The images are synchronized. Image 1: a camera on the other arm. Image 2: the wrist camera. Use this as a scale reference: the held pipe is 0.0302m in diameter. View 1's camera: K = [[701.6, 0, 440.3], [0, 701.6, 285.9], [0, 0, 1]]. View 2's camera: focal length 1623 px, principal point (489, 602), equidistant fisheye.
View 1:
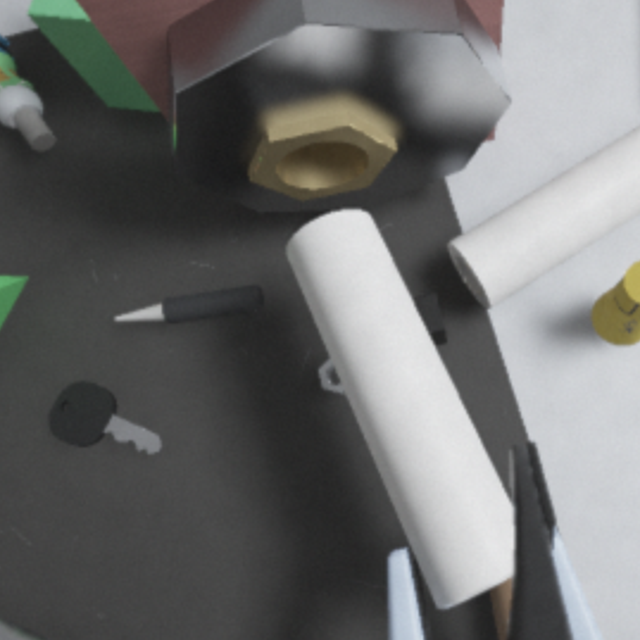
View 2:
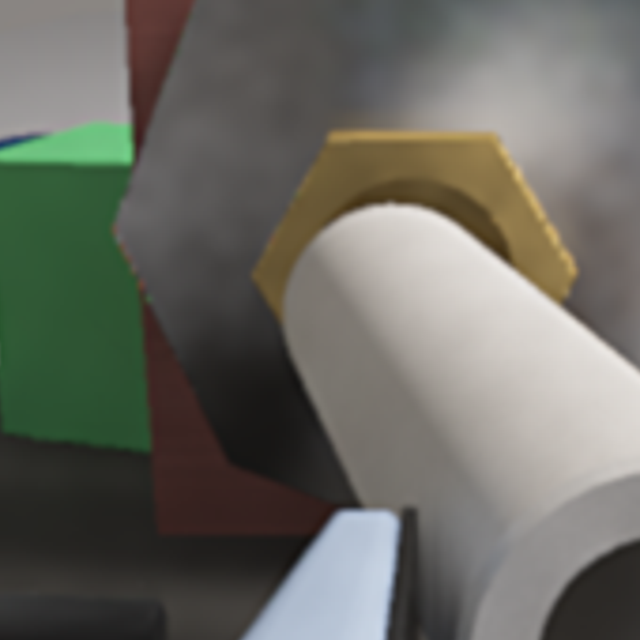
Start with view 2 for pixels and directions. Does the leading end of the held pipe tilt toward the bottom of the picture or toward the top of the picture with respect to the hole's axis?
Down

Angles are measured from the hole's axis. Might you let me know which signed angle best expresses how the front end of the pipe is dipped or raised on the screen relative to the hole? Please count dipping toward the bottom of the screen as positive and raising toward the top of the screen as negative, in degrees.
+3°

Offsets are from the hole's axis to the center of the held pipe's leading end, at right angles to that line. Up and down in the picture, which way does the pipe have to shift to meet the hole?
Down

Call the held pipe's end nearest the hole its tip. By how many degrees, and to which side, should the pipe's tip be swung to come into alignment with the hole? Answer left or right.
13 degrees, right

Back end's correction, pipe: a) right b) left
b

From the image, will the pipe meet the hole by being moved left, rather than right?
No

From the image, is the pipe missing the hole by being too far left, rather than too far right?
Yes
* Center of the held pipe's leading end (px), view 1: (330, 237)
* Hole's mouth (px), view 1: (323, 166)
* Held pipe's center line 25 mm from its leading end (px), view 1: (359, 302)
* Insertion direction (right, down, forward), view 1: [-0.21, -0.93, 0.31]
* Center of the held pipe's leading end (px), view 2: (390, 311)
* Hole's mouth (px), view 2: (413, 276)
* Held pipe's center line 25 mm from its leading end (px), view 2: (423, 353)
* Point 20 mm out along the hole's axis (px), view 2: (406, 310)
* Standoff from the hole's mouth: 27.6 mm
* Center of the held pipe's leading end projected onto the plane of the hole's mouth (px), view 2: (401, 264)
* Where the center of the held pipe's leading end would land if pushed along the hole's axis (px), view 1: (317, 164)

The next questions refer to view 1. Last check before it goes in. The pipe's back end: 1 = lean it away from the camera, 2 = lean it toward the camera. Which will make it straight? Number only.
1

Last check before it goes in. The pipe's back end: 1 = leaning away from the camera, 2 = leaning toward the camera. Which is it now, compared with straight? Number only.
2
